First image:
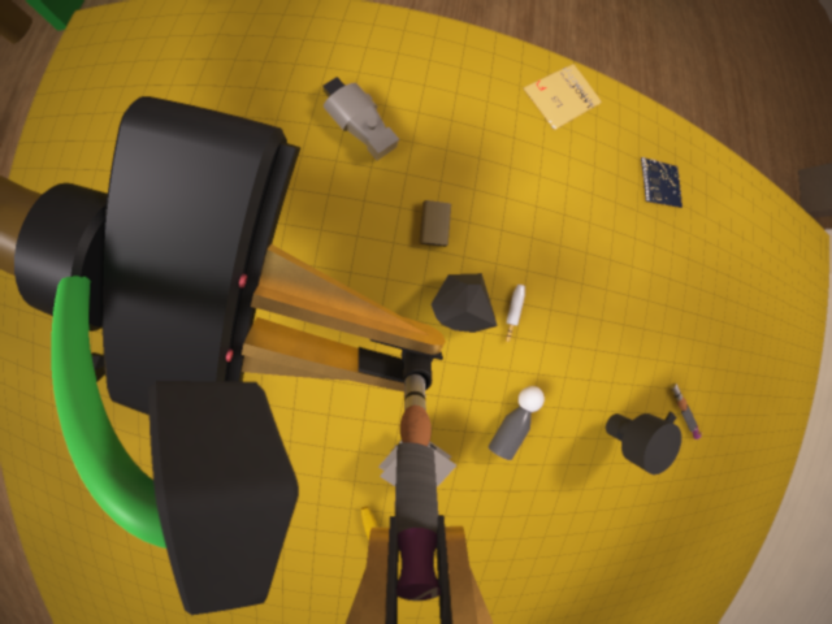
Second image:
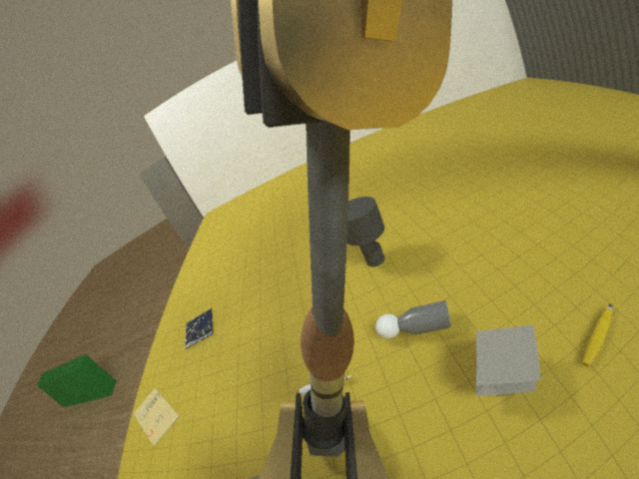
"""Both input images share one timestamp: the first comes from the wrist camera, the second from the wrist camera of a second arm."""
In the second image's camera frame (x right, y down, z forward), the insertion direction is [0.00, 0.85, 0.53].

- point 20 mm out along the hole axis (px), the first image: (418, 413)
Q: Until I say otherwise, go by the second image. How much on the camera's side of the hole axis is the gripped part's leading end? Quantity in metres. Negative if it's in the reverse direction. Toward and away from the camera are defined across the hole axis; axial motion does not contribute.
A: 0.0011
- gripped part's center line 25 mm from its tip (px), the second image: (327, 352)
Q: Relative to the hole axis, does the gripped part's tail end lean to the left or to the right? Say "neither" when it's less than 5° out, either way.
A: neither
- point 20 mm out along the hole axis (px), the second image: (324, 362)
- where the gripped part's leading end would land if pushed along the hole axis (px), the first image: (414, 382)
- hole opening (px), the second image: (324, 401)
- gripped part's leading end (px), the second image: (326, 404)
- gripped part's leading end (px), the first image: (414, 382)
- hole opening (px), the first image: (418, 381)
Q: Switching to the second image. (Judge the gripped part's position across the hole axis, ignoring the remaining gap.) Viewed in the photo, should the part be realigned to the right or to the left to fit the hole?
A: Left
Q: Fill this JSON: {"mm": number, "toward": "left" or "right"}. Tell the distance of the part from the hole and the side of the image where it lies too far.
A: {"mm": 0.8, "toward": "right"}
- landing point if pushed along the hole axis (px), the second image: (326, 405)
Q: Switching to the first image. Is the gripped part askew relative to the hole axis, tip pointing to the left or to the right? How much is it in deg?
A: left, 1°
